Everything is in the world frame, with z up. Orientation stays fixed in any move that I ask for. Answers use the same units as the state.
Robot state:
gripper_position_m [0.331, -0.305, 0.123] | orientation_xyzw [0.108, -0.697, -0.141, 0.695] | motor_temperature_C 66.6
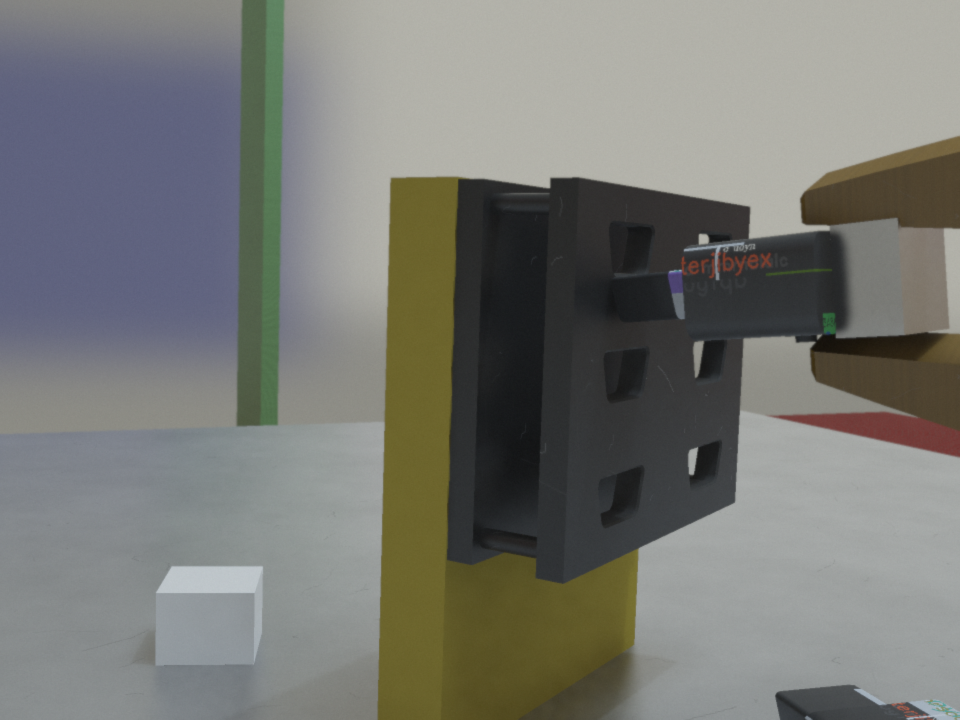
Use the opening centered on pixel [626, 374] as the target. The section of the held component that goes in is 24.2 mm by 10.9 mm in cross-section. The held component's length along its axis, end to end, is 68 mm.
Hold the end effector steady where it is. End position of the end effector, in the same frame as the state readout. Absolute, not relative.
[0.331, -0.305, 0.123]
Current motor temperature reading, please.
66.6 C
